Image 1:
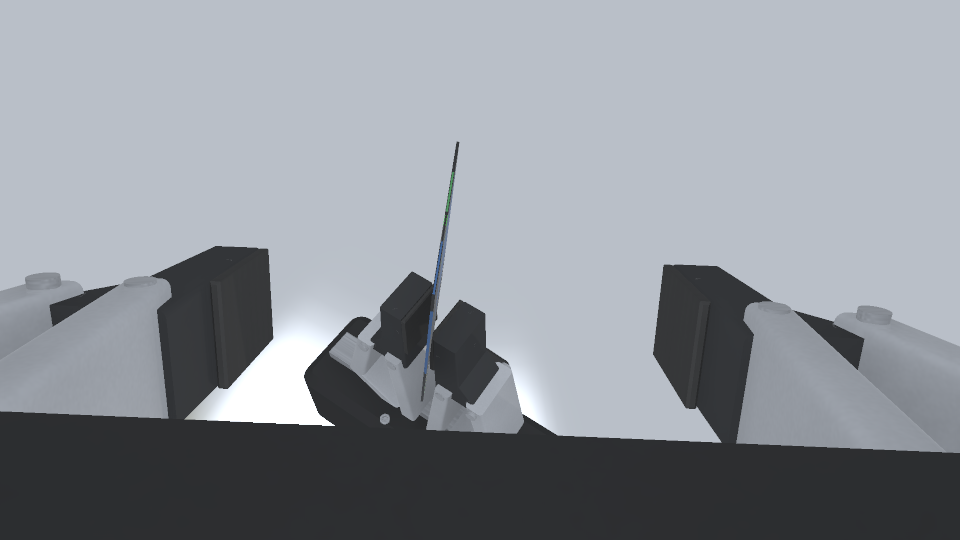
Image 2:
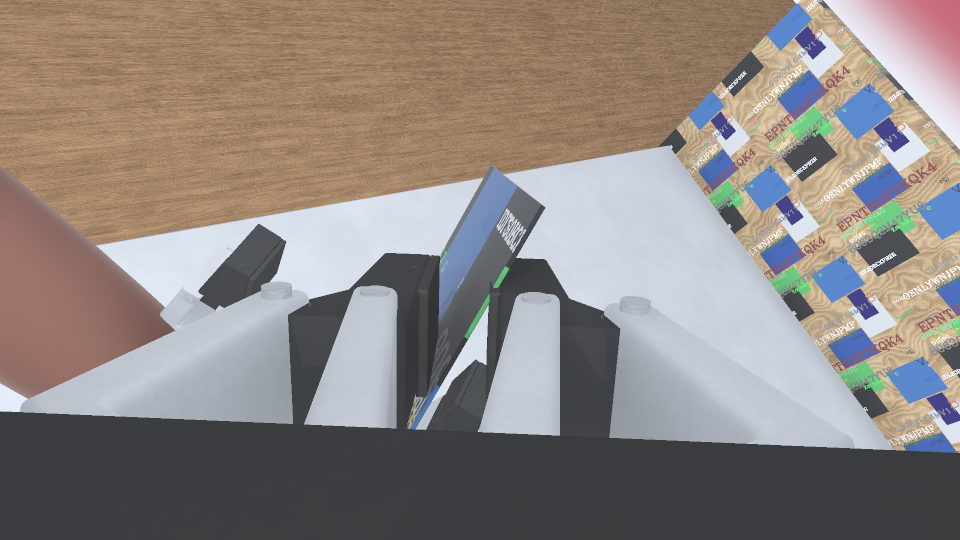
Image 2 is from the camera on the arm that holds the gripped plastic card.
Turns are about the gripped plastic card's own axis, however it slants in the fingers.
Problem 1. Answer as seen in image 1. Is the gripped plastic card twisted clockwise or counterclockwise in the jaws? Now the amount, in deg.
28° counterclockwise
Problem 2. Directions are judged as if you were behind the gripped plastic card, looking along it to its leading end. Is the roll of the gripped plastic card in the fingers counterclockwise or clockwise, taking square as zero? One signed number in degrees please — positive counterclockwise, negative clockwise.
-28
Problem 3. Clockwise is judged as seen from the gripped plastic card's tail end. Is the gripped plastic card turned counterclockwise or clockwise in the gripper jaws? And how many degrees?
28° clockwise
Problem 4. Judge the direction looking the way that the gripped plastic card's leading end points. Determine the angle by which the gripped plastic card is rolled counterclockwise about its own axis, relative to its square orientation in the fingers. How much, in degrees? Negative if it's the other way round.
-28
